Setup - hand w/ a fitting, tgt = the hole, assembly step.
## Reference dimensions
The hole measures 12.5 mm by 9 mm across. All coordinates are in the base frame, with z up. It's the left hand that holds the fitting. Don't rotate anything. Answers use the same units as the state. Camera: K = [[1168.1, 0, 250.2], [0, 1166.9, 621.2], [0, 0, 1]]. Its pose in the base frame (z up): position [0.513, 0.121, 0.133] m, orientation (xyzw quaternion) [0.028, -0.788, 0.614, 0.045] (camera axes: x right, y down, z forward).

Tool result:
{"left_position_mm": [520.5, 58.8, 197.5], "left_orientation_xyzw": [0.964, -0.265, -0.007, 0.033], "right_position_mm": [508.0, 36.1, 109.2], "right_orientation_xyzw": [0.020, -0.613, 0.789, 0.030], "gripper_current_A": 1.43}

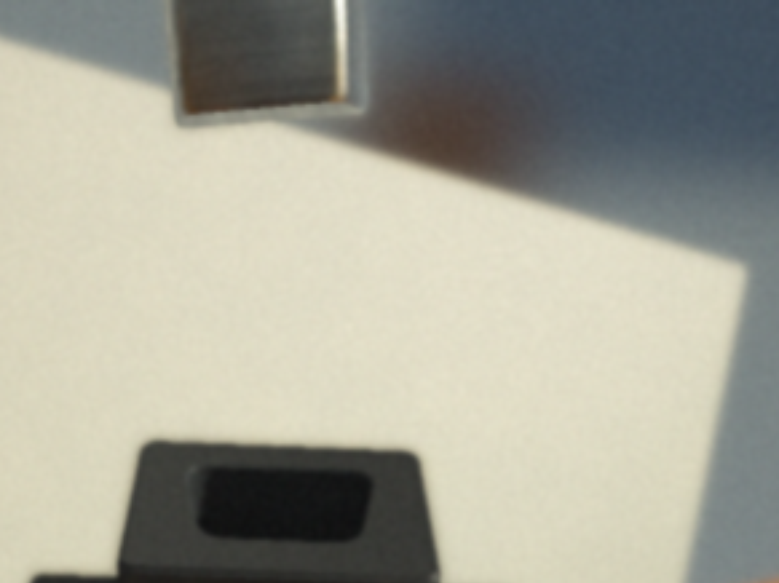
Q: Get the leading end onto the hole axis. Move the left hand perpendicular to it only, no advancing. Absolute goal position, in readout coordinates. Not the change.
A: [518.7, 60.1, 197.1]
